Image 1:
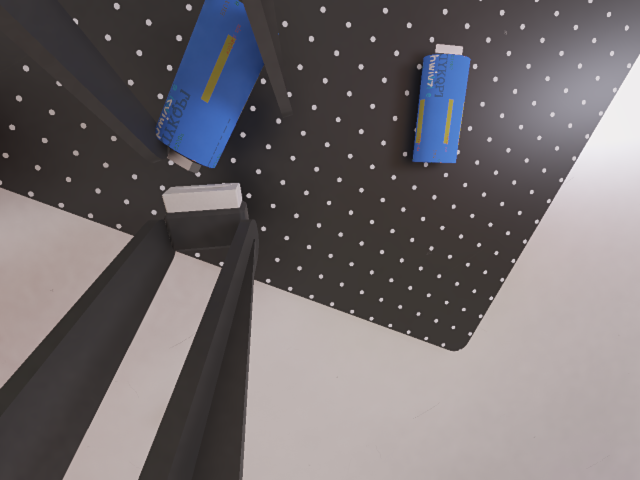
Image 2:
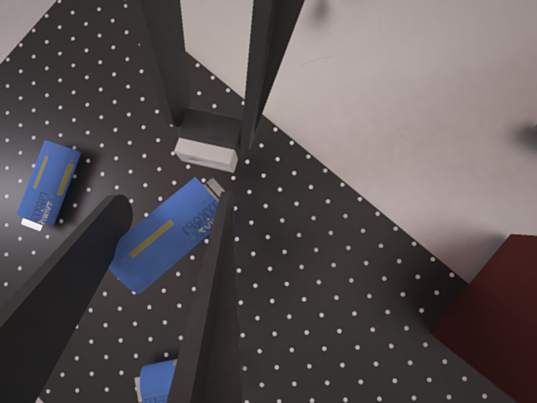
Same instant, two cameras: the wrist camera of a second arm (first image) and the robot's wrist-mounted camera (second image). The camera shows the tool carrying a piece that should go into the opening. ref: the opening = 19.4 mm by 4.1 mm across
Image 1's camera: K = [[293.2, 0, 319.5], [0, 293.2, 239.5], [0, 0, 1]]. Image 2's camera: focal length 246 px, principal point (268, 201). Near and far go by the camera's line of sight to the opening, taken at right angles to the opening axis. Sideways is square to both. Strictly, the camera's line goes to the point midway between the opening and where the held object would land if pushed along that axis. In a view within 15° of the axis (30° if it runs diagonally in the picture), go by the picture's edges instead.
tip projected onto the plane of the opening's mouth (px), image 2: (226, 173)
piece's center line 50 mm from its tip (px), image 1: (234, 37)
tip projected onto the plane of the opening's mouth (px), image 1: (183, 183)
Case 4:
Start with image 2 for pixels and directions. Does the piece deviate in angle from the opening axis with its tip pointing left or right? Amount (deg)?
right, 31°
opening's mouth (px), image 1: (202, 188)
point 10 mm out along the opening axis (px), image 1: (196, 161)
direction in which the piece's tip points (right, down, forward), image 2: [0.74, -0.65, 0.16]
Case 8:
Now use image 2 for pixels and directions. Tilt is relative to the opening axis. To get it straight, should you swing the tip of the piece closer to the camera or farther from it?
farther
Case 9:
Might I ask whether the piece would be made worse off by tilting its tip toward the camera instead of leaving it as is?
Yes
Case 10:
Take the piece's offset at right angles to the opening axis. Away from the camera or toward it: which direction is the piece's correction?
Toward the camera.
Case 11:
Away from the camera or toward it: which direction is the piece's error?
Away from the camera.
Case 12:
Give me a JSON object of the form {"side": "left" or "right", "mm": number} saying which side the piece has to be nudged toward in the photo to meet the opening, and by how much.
{"side": "left", "mm": 11.5}
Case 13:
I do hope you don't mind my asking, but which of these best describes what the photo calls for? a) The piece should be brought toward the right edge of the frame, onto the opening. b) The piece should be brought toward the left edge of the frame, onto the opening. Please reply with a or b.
b
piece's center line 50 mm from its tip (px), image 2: (138, 258)
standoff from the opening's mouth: 7.9 mm
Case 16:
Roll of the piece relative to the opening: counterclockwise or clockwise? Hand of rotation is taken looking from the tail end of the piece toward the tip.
clockwise
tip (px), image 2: (222, 188)
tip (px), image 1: (179, 164)
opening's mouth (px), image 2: (204, 162)
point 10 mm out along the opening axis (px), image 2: (198, 182)
